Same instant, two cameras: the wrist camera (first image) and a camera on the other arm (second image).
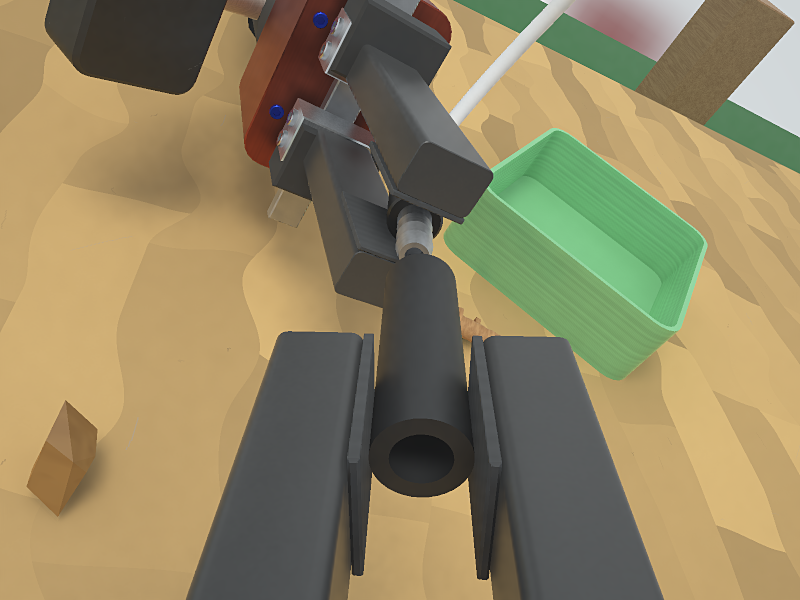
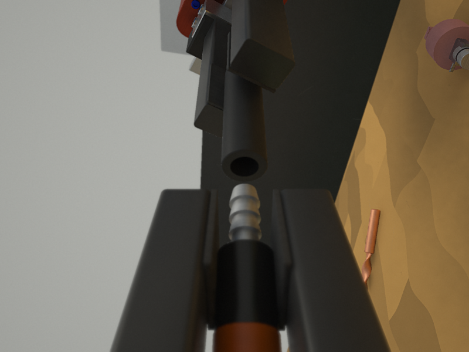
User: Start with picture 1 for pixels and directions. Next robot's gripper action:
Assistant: Shift the held hose 0.14 cm to the left and 0.10 cm toward the viewer. Then guide it straight on.
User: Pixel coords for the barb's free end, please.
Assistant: [414, 256]
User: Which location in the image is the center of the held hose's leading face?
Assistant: [420, 284]
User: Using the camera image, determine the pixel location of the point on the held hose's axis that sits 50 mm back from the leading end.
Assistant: [421, 457]
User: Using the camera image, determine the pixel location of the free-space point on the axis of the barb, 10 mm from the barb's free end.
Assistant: [413, 277]
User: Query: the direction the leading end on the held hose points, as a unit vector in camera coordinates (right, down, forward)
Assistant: [0.03, -0.49, 0.87]
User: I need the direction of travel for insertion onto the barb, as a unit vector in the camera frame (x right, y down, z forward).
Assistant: [0.03, -0.49, 0.87]
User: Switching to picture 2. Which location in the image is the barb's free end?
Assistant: [244, 191]
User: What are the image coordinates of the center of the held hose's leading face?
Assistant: [244, 166]
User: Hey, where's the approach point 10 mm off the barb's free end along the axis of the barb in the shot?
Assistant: [244, 166]
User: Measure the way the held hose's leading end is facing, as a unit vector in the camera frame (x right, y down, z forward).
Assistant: [-0.01, 0.73, -0.68]
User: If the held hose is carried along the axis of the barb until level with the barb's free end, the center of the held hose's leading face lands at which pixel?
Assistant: [244, 195]
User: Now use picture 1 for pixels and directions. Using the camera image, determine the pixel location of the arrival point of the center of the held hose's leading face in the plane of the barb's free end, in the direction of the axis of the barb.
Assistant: [420, 260]
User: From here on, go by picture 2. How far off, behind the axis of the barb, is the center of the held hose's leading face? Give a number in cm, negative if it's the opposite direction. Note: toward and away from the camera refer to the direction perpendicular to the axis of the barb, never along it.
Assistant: 0.17
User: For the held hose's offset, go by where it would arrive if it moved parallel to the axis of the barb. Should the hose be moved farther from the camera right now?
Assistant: No
